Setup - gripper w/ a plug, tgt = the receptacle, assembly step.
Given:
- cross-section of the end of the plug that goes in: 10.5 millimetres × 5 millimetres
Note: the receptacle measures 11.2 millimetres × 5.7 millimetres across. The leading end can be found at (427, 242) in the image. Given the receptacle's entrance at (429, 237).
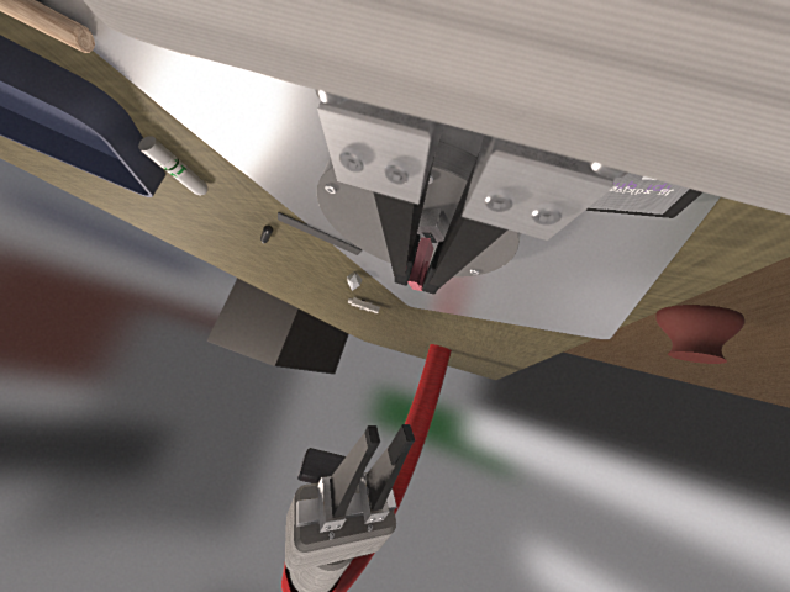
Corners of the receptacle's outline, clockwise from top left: (421, 232), (430, 232), (437, 242), (428, 242)
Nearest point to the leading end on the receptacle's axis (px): (426, 250)
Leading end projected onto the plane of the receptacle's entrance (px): (431, 229)
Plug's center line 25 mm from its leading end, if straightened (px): (414, 285)
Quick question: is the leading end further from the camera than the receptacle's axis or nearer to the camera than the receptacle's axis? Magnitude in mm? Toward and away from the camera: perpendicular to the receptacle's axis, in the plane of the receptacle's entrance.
Nearer, 9 mm
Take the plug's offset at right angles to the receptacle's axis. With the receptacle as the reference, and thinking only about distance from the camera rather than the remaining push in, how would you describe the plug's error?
Closer to the camera than the target
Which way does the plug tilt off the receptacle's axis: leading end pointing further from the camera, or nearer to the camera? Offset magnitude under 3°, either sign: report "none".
none
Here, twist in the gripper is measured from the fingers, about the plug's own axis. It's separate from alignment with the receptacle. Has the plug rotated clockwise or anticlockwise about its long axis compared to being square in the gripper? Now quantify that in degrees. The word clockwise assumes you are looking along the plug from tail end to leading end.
Hard to tell from this view: somewhere between 1° clockwise and 28° anticlockwise. A closer look or another angle would help.
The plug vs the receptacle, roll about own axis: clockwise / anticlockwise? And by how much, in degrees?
Hard to tell from this view: somewhere between 28° clockwise and 2° anticlockwise. I'd look again from closer, or from another side.
